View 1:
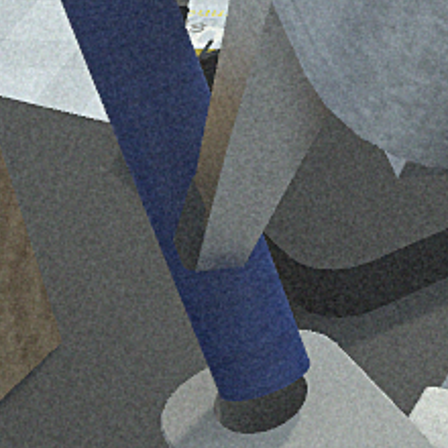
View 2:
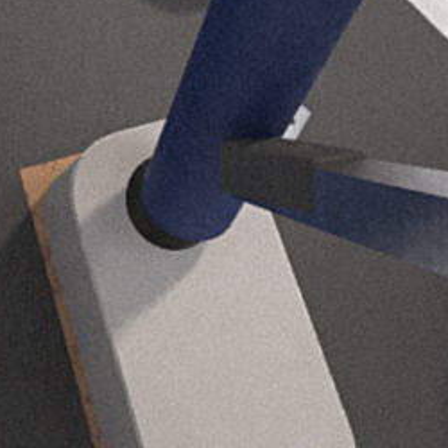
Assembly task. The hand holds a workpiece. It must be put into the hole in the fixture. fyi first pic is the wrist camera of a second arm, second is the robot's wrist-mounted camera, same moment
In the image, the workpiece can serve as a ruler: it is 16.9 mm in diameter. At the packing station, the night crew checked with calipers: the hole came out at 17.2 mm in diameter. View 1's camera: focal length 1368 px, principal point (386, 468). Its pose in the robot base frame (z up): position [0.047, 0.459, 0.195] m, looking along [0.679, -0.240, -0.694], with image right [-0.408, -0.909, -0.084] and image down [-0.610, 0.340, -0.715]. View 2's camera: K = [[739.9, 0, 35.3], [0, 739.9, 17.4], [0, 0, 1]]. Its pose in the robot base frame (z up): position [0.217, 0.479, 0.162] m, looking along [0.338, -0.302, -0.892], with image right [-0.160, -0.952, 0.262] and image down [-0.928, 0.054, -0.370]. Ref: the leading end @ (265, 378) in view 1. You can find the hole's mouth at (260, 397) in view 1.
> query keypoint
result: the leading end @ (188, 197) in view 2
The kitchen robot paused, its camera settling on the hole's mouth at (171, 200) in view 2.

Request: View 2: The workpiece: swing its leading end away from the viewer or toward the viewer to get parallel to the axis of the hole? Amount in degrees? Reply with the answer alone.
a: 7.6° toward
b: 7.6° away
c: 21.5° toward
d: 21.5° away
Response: b
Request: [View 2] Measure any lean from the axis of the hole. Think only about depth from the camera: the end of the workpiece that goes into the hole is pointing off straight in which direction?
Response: Toward the camera
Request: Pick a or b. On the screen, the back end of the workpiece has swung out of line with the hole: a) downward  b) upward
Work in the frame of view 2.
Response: b
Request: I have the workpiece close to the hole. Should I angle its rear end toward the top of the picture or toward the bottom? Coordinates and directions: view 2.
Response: Bottom
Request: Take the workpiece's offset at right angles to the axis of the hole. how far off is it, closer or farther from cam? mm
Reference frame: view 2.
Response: farther, 2.0 mm
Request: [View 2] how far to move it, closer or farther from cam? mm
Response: closer, 2.0 mm
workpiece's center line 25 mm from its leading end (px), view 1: (213, 246)
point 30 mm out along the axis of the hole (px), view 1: (209, 269)
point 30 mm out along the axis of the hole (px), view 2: (235, 177)
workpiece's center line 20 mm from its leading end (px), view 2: (220, 130)
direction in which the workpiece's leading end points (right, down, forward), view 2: [-0.10, 0.70, 0.71]
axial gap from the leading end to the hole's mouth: 3.6 mm
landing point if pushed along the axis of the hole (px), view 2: (182, 199)
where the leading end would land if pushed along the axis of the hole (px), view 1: (270, 392)
